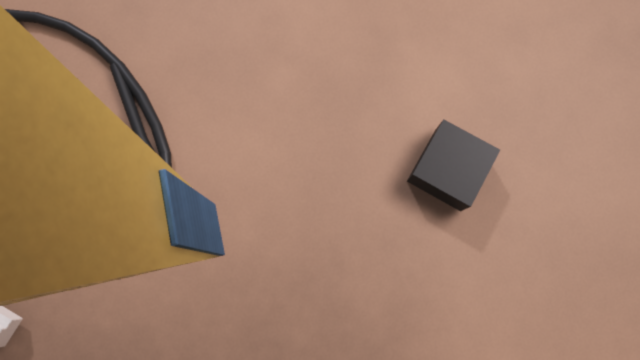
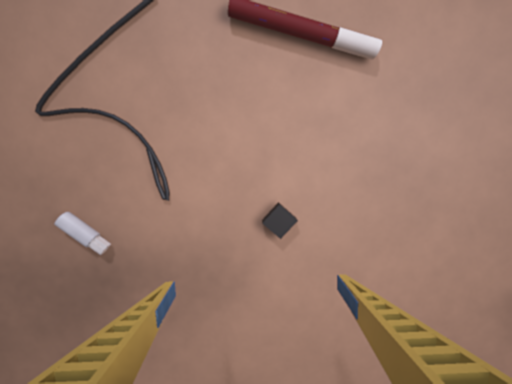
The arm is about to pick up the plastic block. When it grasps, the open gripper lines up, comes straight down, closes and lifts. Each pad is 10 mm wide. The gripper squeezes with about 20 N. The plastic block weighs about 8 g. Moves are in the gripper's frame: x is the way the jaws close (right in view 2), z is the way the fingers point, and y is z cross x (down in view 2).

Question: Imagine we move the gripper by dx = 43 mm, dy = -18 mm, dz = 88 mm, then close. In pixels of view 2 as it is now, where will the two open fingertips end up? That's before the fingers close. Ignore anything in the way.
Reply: (244, 222) and (348, 218)

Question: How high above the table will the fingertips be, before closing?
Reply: 10 mm

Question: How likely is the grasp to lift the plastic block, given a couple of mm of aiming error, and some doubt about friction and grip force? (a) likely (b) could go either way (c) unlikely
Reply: a
